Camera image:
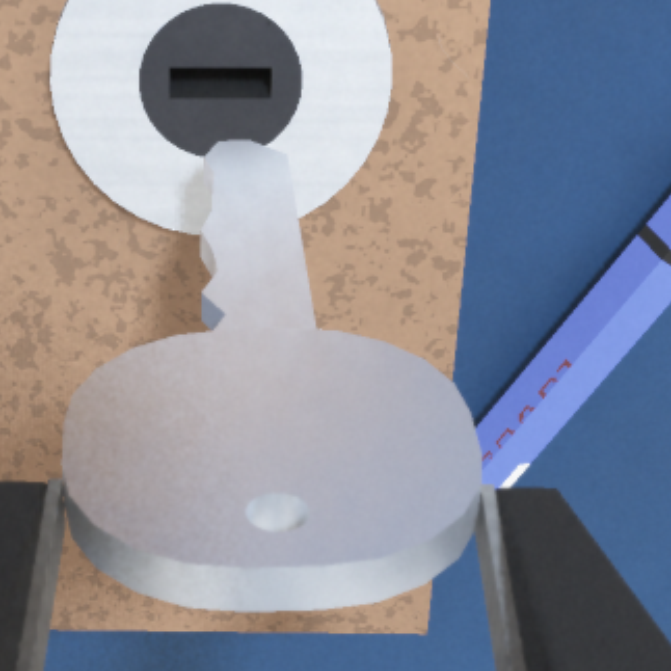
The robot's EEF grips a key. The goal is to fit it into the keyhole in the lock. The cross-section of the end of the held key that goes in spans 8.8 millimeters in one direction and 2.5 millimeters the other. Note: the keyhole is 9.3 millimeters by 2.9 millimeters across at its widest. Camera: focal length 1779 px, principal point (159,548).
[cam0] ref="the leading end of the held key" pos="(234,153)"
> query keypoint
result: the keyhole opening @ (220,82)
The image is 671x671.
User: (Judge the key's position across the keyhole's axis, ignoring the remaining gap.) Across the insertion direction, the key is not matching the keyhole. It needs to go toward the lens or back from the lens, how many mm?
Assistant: Toward the lens, 2.6 mm.

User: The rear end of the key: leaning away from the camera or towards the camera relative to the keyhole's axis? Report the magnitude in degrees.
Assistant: Away, 1°

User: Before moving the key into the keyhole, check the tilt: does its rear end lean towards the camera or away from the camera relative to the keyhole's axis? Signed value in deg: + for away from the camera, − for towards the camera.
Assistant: 1

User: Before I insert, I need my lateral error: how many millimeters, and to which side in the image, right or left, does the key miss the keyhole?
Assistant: 1.3 mm, right

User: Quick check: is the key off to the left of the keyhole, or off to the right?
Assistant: It's off to the right.

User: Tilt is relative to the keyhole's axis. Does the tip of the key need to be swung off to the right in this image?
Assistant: Yes.

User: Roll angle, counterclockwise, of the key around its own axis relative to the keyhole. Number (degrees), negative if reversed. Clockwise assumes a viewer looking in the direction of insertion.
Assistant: 0
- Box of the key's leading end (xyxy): [219, 140, 249, 167]
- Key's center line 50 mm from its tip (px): (273,496)
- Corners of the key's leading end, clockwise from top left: (219,140), (249,140), (249,166), (219,167)
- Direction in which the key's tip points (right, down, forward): [-0.02, -0.62, 0.78]
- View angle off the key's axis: 26°
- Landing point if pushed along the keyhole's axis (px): (234,109)
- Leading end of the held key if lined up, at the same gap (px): (219,125)
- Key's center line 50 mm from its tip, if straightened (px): (232,488)
